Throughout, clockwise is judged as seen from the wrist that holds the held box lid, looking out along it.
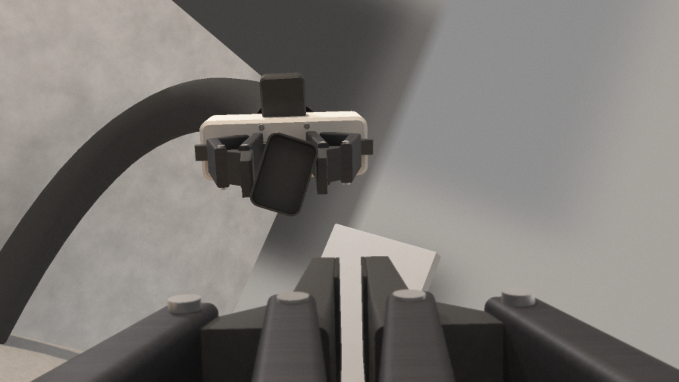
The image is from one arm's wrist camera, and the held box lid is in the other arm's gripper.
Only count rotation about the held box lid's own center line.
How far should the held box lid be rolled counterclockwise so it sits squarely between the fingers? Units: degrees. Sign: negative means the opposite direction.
-20
